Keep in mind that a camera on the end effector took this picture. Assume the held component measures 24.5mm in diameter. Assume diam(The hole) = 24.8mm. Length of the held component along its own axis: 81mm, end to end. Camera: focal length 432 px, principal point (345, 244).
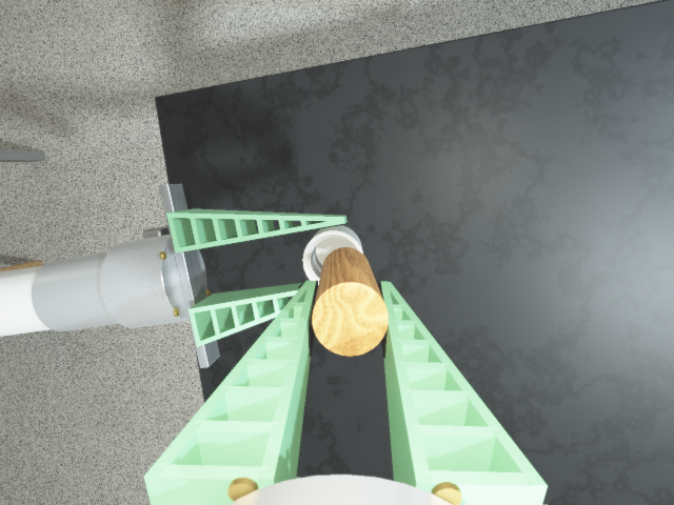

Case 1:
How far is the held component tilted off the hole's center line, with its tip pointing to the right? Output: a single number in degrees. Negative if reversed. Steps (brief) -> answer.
Tip at (345, 271)
50 mm back along its center line: (348, 295)
If it were straight, that would be at (344, 295)
The difference has a component of 3.4 px to the right
At about 2.54 px/mm, that's 3.4 / 2.54 = 1.3 mm
Its tail end leans asin(1.3 / 50) = 1° that way, so its tip points to the left
Answer: -1
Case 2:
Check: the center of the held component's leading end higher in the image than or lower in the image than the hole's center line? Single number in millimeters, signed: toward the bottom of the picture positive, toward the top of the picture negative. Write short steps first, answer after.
Tip at (345, 271), hole at (333, 261)
Gap along the axis ≈ 12.3 mm
Pushed straight in, it lands at (346, 266)
Its miss has a component of 5.5 px toward the bottom of the picture
Scale that way ≈ 1.84 px/mm
Offset = 5.5 / 1.84 = 3.0 mm
Answer: 3.0
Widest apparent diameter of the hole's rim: 46 px
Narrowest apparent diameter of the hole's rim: 45 px
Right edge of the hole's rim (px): (356, 261)
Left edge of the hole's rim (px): (310, 261)
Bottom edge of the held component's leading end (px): (345, 294)
